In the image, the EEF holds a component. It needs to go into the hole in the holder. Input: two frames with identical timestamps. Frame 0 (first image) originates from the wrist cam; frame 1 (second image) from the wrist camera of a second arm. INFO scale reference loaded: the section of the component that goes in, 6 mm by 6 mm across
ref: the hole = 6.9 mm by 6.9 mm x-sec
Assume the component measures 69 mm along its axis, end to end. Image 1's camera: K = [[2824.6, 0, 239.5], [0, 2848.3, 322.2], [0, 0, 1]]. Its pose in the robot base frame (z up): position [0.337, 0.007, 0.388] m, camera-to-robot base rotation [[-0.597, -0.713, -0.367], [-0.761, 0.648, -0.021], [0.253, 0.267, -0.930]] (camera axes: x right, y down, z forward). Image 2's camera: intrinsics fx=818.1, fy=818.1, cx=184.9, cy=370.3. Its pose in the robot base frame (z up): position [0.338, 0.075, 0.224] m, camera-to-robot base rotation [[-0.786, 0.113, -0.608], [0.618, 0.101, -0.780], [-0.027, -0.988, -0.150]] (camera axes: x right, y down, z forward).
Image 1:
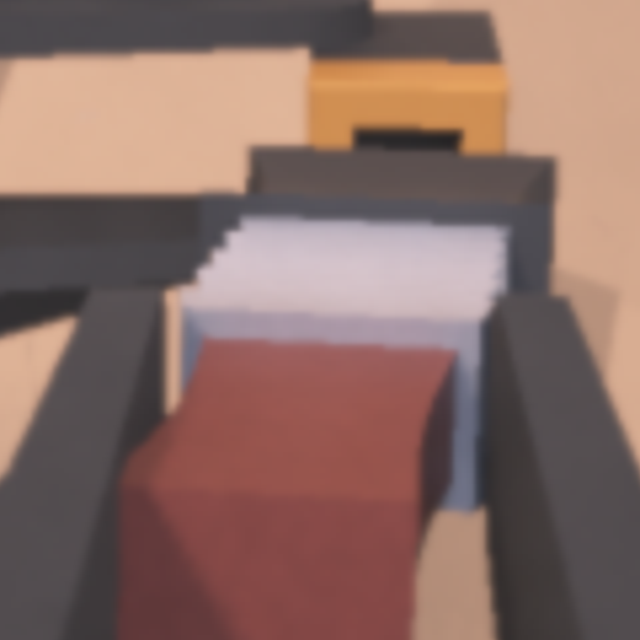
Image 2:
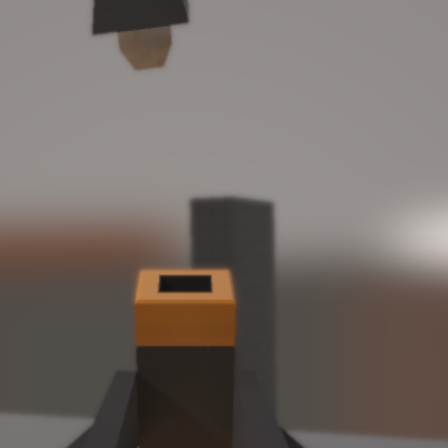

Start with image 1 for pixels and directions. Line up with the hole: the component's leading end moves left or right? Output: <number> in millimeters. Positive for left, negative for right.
-0.7
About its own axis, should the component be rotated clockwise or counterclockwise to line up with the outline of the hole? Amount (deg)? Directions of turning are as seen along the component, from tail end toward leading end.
Counterclockwise, 0.3°
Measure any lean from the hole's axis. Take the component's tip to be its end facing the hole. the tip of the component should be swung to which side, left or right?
left
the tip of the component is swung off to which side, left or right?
right
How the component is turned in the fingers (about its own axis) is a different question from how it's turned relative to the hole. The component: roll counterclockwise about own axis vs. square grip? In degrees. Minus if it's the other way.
-0.6
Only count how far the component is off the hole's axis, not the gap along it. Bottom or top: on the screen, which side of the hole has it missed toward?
top
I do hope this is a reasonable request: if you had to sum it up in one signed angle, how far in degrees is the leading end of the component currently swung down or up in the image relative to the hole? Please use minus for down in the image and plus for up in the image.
-6.8°
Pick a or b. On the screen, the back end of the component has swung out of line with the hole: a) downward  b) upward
b
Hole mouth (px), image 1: [405, 181]
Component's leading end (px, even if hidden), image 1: [405, 234]
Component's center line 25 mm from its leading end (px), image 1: [368, 318]
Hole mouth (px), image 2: [185, 283]
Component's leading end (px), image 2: [150, 66]
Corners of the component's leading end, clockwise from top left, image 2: [136, 65], [164, 61], [163, 67], [135, 70]
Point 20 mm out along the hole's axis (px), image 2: [185, 129]
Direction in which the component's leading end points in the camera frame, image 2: [0.12, 0.86, 0.50]
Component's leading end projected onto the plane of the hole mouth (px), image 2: [153, 285]
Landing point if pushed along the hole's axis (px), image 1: [396, 117]
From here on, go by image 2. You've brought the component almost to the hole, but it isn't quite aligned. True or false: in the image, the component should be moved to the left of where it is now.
False
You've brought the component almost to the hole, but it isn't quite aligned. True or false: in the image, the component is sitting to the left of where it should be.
True
